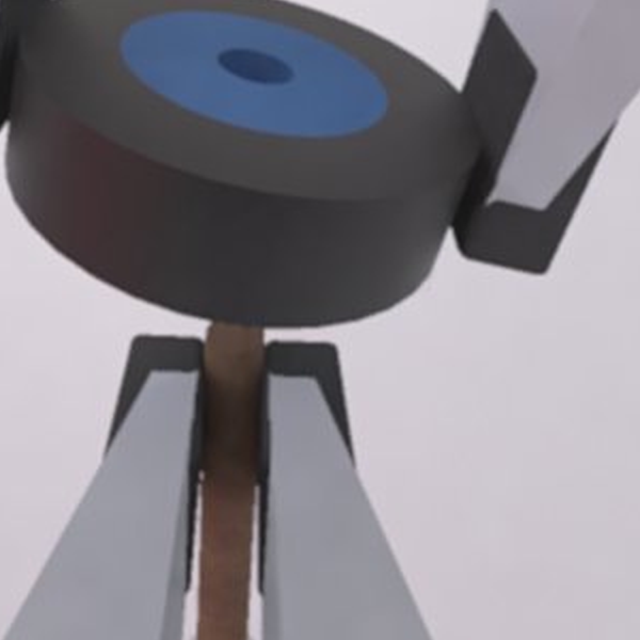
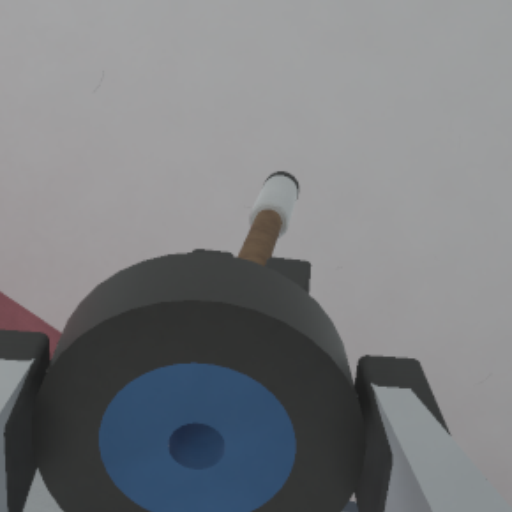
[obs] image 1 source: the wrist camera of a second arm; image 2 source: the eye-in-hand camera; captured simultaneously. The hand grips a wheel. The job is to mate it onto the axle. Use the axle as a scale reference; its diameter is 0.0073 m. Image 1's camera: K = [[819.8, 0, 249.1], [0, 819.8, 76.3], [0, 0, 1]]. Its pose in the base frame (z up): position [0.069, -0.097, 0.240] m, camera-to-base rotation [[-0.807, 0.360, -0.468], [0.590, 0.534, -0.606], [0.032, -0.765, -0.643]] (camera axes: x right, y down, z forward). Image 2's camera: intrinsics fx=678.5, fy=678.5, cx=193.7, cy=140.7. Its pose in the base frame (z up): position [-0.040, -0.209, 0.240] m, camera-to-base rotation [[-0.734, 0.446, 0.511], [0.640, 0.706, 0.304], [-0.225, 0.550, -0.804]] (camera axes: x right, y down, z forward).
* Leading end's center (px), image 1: [227, 180]
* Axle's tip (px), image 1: [235, 333]
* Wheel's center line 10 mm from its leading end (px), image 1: [247, 101]
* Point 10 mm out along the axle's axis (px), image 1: [238, 261]
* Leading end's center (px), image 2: [200, 381]
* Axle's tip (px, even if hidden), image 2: [233, 310]
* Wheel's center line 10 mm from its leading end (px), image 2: [197, 425]
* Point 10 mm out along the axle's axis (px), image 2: [224, 334]
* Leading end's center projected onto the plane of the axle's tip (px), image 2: [225, 321]
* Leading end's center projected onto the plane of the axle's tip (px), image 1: [221, 345]

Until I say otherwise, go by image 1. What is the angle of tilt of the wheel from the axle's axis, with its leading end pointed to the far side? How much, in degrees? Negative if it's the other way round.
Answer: 6

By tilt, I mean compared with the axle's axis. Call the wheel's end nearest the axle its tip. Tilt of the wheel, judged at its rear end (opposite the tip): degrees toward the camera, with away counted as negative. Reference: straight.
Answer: 6°

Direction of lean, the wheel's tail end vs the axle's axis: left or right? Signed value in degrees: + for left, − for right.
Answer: -10

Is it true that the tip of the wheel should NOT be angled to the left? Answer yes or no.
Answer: yes

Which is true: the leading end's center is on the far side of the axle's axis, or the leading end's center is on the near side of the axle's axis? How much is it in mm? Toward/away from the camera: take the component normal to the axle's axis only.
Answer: 2.6 mm to the near side

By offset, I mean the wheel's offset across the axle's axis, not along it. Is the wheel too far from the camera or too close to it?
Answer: Too close to the camera, by 2.6 mm.

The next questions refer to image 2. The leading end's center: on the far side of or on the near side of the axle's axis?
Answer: Far side

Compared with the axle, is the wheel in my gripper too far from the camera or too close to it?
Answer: It's too far from the camera.
